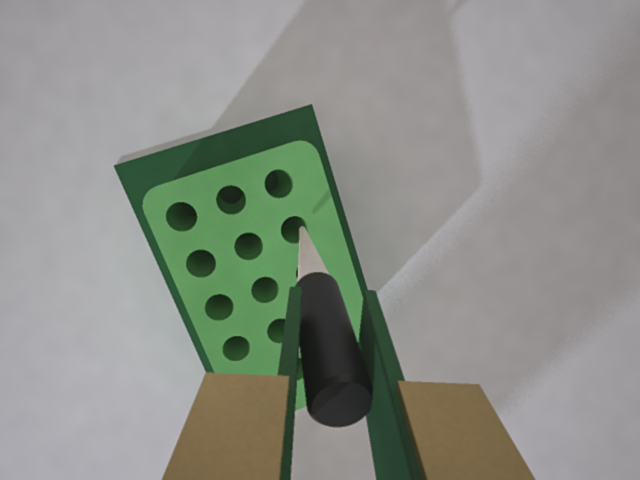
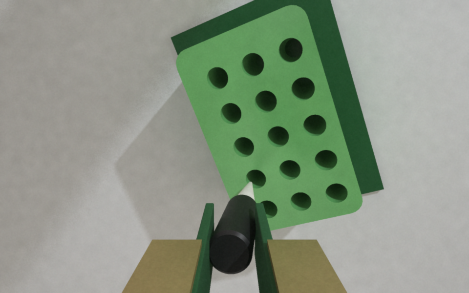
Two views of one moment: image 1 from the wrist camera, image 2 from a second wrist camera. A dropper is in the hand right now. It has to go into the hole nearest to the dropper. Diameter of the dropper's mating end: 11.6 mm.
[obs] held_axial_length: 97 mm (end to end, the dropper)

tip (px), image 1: (302, 228)
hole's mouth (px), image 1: (294, 229)
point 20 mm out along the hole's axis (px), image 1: (303, 237)
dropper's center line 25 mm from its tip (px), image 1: (307, 252)
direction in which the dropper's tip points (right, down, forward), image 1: [-0.11, -0.39, 0.91]
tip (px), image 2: (250, 183)
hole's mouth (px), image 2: (255, 179)
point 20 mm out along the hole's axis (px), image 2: (250, 193)
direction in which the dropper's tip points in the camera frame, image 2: [0.11, -0.10, 0.99]
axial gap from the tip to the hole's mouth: 0.4 cm
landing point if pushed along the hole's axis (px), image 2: (251, 180)
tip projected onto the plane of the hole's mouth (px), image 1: (300, 227)
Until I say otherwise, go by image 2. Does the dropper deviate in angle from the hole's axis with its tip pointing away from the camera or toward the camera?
away
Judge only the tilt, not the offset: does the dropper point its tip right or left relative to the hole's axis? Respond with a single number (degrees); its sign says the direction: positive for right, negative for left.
-1.2
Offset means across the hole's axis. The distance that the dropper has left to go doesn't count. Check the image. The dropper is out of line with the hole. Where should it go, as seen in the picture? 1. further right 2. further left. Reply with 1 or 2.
1
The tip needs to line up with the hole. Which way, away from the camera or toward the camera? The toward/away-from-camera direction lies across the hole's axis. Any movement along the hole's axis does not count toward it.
toward
